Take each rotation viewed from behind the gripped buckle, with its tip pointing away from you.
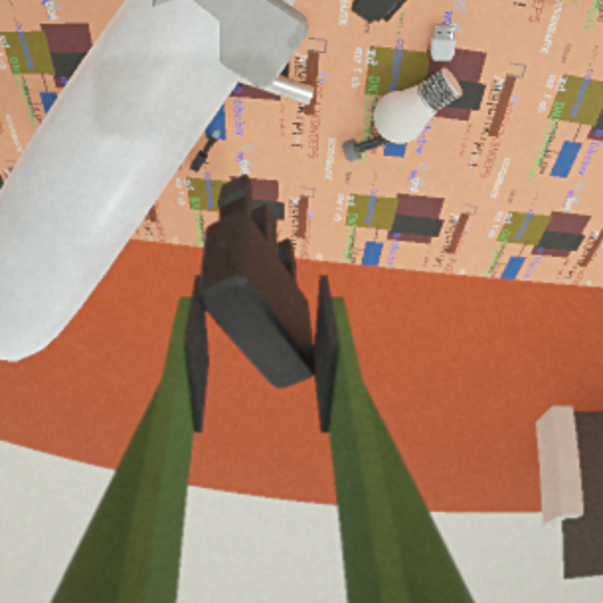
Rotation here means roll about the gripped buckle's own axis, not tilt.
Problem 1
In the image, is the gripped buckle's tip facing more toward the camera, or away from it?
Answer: Away

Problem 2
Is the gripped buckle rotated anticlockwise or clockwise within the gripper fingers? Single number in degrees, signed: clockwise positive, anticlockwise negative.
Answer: -30

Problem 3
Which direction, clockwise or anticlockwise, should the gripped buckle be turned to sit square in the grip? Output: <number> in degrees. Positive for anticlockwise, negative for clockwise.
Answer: -30
